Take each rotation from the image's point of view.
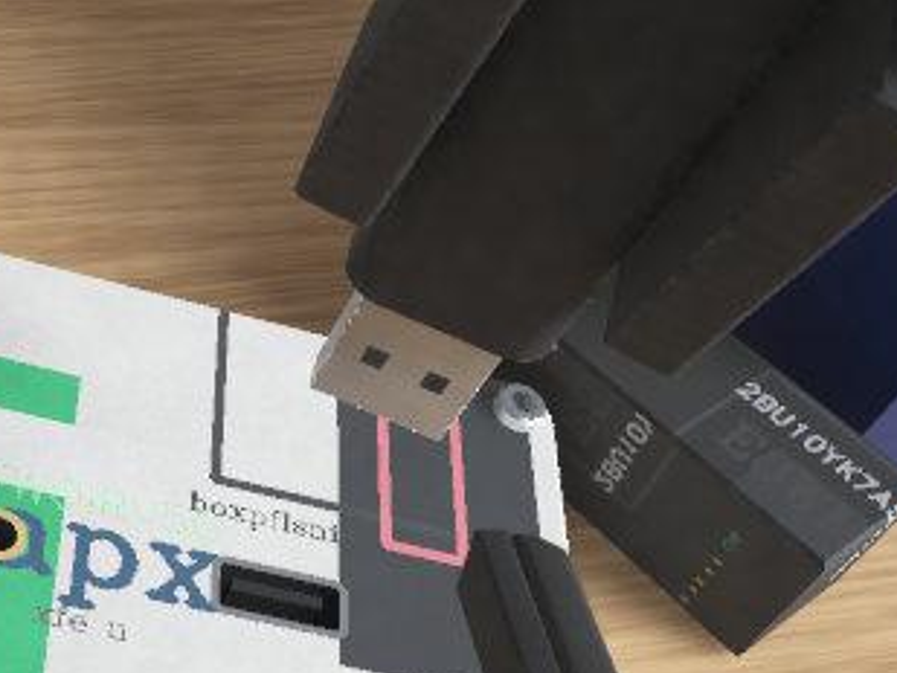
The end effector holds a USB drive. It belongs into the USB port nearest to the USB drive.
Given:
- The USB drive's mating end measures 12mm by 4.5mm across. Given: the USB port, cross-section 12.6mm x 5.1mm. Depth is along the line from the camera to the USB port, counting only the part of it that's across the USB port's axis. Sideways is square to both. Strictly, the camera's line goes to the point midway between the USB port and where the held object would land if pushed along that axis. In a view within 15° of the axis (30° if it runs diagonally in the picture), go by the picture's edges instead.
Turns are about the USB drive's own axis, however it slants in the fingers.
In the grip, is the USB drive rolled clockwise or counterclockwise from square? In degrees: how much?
counterclockwise, 2 degrees
